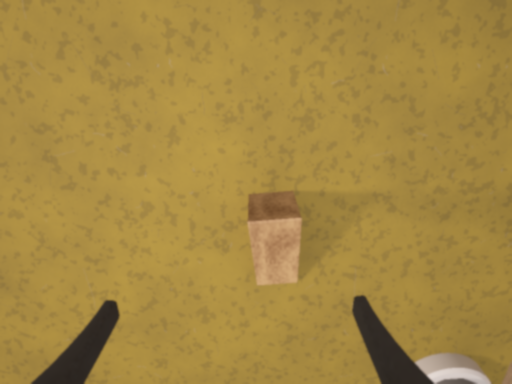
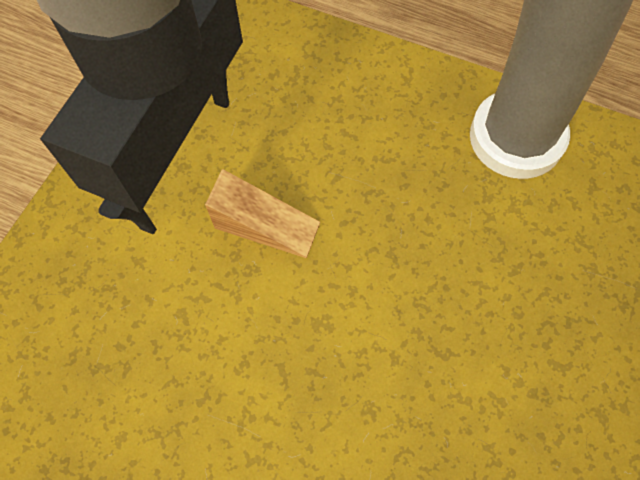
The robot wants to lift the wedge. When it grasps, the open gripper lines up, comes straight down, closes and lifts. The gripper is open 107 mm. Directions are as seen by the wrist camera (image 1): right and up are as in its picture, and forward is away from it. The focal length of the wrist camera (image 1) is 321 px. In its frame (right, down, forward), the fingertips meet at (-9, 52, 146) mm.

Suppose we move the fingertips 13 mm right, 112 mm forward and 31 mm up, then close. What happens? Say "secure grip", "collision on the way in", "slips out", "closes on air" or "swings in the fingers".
secure grip

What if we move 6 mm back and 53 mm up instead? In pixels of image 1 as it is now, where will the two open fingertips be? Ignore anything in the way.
(112, 191) and (357, 187)

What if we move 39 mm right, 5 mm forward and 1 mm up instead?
(205, 303) and (431, 298)
